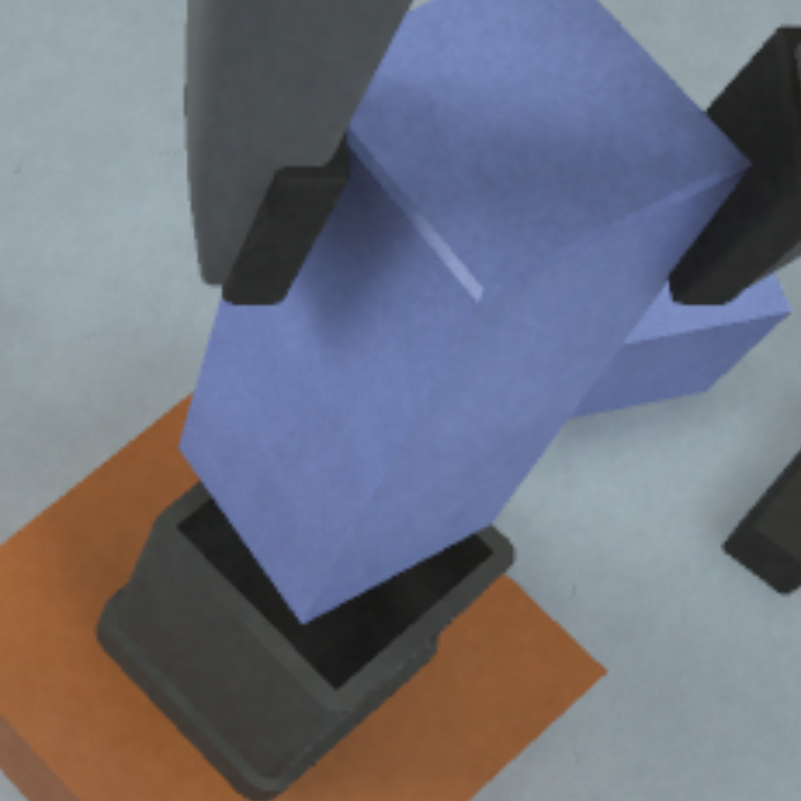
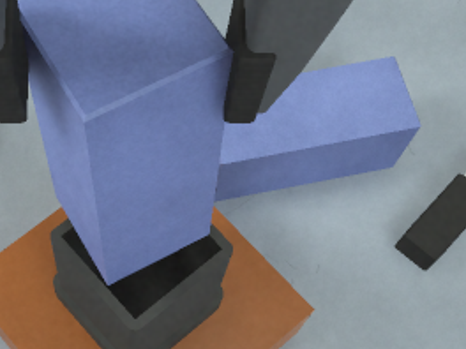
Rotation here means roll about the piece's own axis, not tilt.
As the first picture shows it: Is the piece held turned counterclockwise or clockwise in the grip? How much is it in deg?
counterclockwise, 28°

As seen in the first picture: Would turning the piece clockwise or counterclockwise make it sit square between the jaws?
clockwise

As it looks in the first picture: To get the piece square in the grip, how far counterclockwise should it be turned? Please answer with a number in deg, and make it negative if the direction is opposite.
-28

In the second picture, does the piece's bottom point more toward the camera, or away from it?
away
